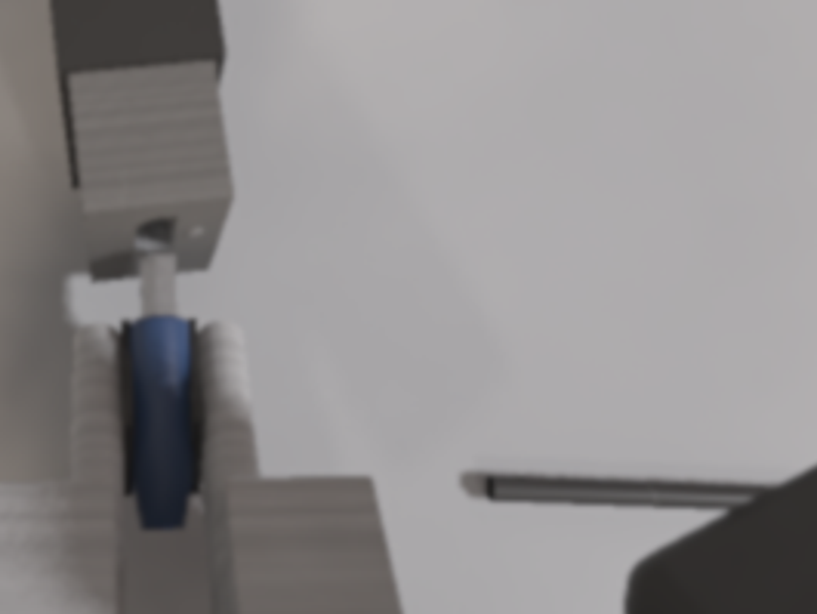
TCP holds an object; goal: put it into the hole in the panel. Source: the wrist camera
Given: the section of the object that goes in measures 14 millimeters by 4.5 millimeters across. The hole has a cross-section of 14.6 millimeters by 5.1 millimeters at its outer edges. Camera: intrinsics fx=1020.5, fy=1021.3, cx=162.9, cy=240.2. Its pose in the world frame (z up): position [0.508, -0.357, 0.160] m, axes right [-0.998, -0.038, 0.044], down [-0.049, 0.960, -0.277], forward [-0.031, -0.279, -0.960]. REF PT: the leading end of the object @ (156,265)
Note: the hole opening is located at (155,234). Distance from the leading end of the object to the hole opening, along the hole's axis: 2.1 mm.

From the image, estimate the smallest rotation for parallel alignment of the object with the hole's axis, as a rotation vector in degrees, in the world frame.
[0, 0, 6]

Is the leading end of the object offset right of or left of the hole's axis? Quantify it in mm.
0 mm

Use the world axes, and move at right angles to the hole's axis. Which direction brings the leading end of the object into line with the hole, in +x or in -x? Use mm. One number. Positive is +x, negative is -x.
0

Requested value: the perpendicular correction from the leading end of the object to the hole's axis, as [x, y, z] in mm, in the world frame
[0.2, 0.0, 8.2]

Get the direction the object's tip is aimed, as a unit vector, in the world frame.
[0.06, -1.00, 0.00]

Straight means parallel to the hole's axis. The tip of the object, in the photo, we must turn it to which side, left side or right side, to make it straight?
left

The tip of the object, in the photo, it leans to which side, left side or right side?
right

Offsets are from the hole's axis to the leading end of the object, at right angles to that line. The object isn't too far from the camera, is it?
Yes, it is.
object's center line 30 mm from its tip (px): (161,486)
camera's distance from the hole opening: 13.5 cm
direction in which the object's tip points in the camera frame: [-0.02, -0.96, 0.28]
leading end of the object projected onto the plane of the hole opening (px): (154,251)
